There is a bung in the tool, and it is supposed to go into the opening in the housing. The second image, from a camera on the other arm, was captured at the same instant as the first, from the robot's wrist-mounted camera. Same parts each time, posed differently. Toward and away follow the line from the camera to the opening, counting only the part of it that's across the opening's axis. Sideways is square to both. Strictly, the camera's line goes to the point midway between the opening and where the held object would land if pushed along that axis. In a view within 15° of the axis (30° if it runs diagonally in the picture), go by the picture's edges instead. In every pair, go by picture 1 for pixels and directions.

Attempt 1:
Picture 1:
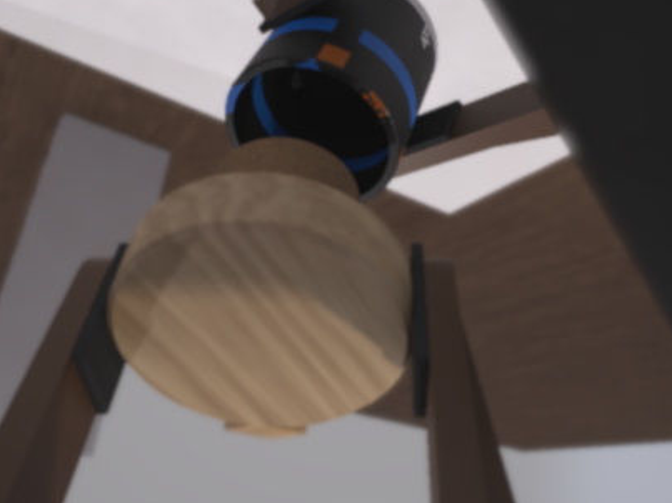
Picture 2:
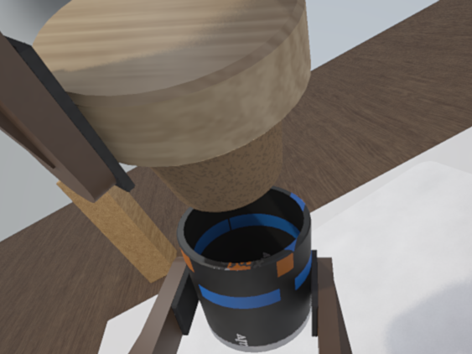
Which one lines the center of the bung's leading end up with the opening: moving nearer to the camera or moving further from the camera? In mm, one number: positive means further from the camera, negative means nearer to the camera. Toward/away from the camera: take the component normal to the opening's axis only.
-2
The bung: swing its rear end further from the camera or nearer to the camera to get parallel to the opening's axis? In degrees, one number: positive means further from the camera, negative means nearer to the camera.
+10
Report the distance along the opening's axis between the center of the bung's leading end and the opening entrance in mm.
16 mm

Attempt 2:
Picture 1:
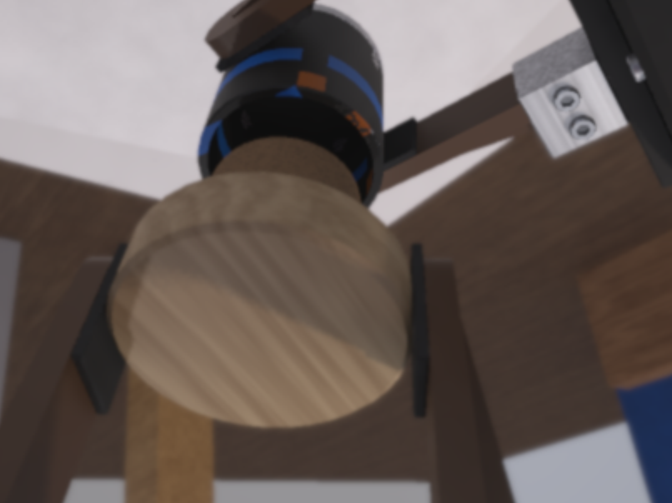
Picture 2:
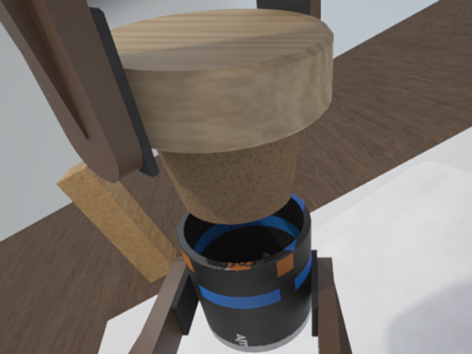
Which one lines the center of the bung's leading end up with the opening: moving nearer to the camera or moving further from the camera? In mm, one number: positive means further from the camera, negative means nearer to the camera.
0
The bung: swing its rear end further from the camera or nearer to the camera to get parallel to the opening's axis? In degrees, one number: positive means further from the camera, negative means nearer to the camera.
0
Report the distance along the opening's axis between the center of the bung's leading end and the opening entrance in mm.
10 mm

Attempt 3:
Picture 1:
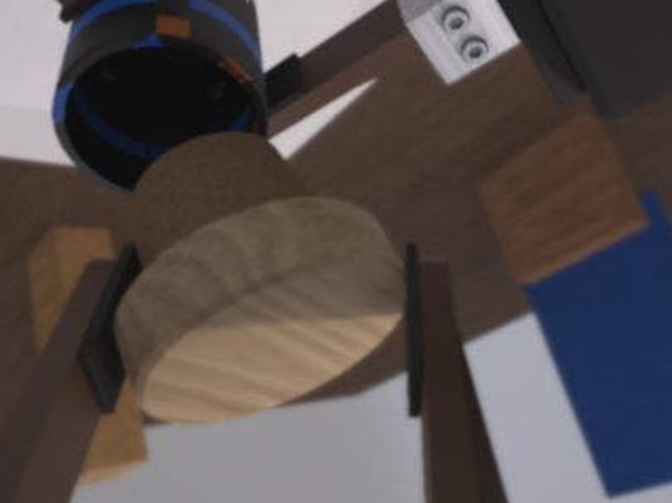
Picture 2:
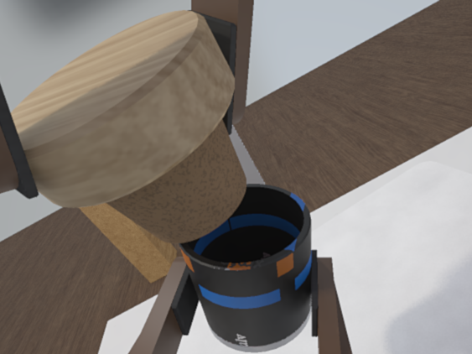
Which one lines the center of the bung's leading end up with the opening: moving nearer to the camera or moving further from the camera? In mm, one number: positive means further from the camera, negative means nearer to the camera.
-7
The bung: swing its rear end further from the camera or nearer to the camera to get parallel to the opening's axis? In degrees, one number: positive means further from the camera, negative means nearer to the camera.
-7
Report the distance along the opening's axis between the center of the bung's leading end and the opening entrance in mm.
7 mm

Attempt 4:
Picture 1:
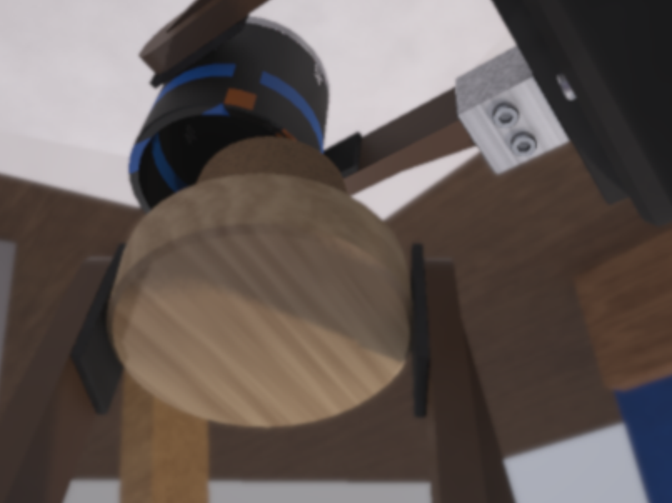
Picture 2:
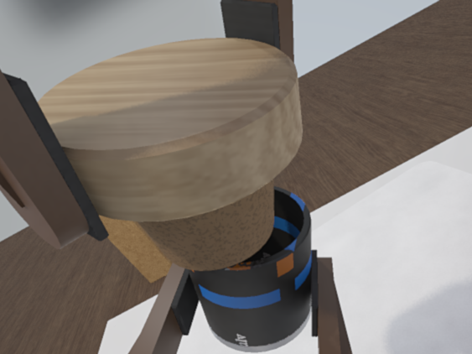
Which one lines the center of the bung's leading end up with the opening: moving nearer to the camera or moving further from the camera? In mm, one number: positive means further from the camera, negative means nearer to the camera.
+4
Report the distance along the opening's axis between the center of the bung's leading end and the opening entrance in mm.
6 mm

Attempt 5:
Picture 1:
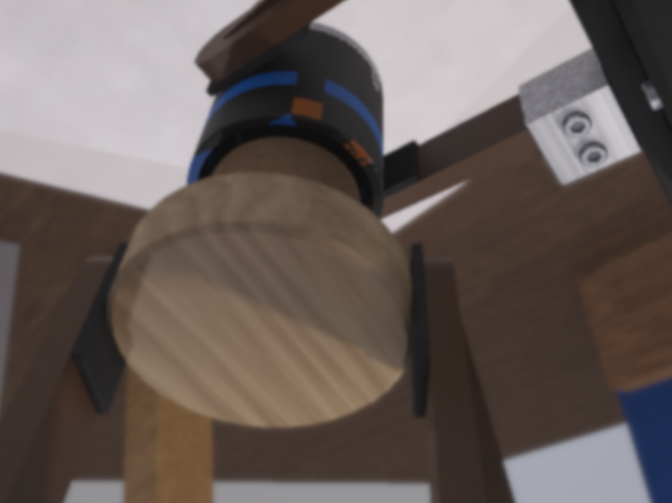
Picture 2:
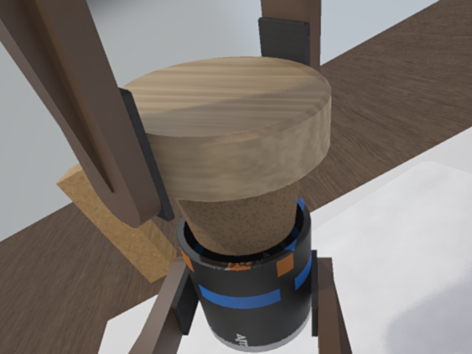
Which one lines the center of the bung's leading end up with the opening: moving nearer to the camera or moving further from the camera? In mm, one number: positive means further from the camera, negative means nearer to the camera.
0
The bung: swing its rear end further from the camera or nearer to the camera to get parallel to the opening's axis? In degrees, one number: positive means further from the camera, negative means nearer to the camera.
0
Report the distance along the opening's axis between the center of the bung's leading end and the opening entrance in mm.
0 mm
